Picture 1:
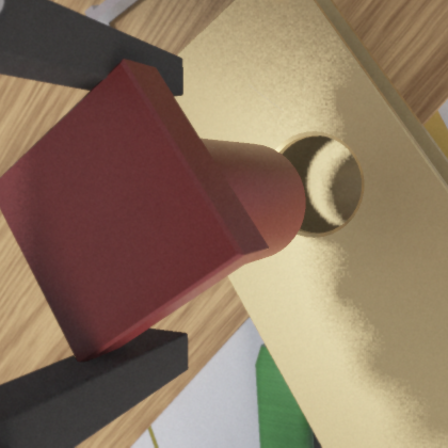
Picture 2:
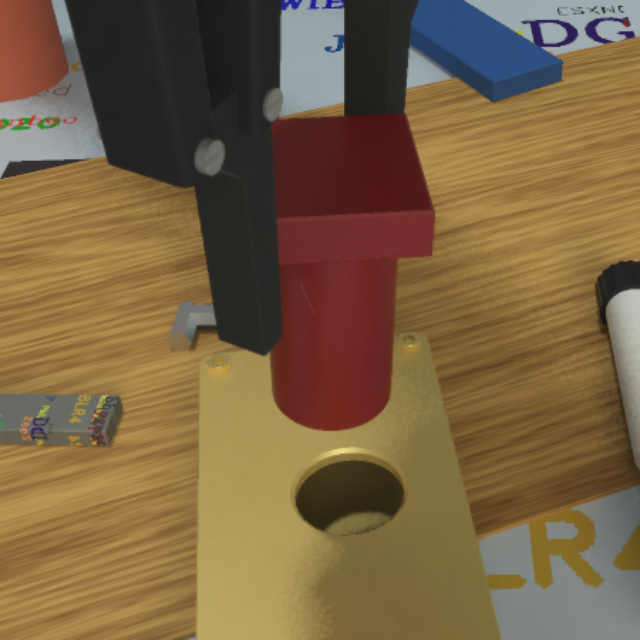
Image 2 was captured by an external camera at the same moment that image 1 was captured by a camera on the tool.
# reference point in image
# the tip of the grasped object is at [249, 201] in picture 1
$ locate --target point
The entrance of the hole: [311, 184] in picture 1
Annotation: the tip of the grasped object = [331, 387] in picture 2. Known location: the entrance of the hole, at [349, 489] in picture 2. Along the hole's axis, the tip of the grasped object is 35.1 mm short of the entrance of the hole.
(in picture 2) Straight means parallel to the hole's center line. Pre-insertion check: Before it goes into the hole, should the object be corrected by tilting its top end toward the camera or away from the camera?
Its top end should be tilted 3° away from the camera.

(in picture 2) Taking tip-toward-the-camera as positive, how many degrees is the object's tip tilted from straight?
-3 degrees

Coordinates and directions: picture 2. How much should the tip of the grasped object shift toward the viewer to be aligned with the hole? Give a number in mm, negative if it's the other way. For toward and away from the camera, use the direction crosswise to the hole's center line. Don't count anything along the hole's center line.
-2.9

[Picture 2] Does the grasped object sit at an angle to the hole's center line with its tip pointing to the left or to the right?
left

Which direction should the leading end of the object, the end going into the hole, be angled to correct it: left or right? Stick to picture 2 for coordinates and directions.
right

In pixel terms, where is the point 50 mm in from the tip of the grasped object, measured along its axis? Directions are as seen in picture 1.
[114, 215]

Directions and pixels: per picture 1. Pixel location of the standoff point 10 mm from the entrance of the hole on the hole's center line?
[295, 185]

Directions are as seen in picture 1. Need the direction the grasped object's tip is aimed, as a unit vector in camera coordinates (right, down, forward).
[0.51, -0.03, 0.86]

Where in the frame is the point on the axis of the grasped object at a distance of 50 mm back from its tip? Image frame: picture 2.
[330, 182]

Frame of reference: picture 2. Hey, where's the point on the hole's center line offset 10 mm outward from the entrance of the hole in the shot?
[346, 460]

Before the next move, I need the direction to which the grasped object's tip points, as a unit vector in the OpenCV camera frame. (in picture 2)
[-0.03, 0.69, 0.72]

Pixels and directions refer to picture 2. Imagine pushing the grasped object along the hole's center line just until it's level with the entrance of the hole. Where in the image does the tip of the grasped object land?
[343, 499]

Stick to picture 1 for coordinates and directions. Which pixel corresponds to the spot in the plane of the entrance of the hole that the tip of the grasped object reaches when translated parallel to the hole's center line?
[312, 197]

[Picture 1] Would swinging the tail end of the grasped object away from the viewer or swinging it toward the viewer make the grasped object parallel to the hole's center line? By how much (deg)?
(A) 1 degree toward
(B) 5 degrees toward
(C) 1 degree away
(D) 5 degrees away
D

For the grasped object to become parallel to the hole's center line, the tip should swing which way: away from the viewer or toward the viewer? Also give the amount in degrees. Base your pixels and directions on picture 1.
toward, 5 degrees
